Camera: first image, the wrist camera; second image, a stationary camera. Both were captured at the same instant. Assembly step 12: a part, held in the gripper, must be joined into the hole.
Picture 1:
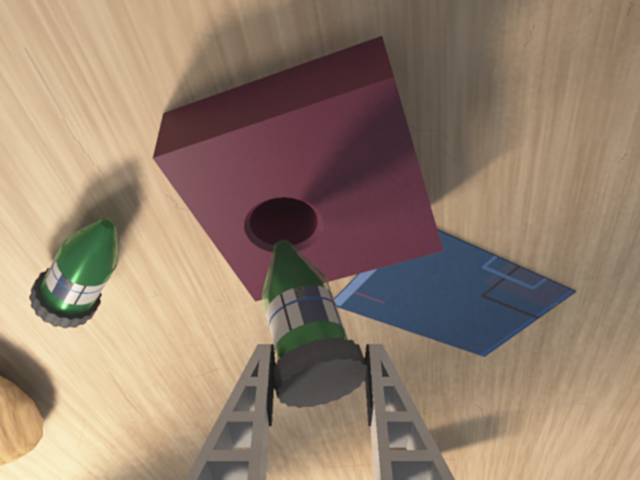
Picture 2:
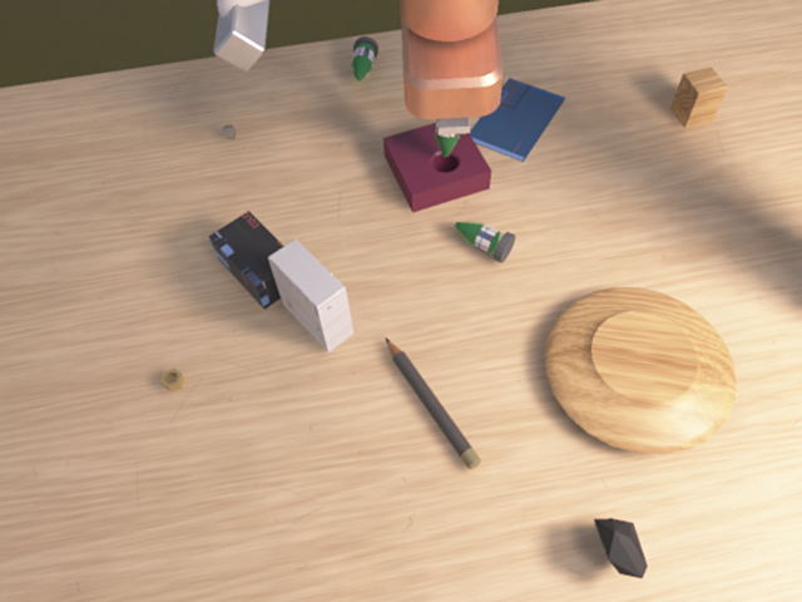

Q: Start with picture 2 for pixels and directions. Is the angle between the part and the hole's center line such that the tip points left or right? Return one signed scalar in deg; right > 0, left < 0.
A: -3
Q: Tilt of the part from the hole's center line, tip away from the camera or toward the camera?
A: toward
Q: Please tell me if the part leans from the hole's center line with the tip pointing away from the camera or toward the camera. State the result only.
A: toward
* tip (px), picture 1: (282, 245)
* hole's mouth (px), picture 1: (283, 226)
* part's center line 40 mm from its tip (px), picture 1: (318, 368)
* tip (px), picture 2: (445, 155)
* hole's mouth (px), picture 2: (445, 161)
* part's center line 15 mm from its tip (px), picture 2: (446, 138)
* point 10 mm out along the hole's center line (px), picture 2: (445, 152)
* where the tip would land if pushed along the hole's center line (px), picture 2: (445, 162)
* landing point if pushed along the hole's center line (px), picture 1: (281, 226)
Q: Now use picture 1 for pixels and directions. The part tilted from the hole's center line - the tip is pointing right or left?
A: left
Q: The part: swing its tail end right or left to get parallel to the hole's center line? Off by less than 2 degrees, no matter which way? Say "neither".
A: left
